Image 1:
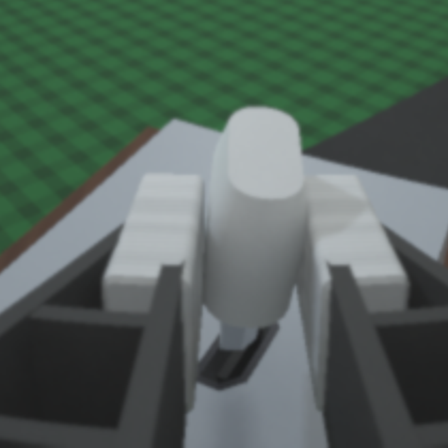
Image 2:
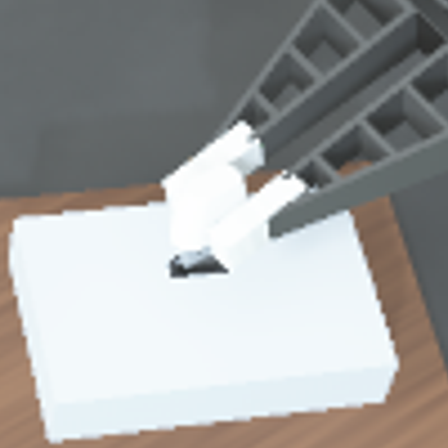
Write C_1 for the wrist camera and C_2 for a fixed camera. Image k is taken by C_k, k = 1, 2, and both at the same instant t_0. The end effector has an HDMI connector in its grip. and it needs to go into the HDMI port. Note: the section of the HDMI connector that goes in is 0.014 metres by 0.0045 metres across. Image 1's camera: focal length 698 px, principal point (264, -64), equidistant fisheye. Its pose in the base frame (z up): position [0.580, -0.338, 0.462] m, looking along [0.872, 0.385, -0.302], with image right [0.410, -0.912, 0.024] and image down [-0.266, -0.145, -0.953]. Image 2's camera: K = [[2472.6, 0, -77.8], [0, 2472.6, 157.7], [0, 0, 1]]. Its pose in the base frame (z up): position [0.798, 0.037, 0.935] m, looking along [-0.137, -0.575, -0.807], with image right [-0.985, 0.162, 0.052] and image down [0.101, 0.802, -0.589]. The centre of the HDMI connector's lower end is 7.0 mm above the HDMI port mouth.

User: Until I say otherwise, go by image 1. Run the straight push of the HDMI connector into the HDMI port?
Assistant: No. Tilt the HDMI connector's top 6° to the left and 3° further from the camera, pivoting on its tip. Twist it 26° clockwise, as seen from its top. Move the HDMI connector 1 mm nearer to the camera. Then slide it straight in.
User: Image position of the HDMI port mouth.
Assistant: (240, 345)
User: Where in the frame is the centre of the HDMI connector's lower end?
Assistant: (237, 309)
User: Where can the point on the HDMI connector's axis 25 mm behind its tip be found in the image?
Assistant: (261, 167)
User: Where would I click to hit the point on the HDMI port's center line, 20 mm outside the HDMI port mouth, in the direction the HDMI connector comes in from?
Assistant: (240, 242)
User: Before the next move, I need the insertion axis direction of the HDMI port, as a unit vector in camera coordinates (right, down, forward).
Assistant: [-0.02, 0.95, 0.30]
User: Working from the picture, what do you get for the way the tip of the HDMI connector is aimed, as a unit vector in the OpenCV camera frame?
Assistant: [-0.13, 0.93, 0.35]
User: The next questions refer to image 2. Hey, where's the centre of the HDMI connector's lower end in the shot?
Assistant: (200, 251)
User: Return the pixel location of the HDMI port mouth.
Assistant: (198, 264)
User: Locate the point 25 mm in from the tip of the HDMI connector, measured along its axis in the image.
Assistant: (212, 189)
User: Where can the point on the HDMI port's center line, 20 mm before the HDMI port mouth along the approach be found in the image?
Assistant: (209, 221)
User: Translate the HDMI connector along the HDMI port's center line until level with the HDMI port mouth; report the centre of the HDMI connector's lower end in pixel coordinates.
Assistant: (197, 266)
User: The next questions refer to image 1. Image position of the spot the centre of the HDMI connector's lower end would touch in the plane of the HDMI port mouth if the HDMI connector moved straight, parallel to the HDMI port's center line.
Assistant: (237, 341)
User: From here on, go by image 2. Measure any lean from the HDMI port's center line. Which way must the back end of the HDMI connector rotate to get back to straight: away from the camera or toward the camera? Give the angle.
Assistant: Toward the camera, 6°
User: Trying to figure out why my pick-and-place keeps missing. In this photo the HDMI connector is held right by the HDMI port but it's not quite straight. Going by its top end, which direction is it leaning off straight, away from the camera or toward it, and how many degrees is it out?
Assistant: Away from the camera, 6°
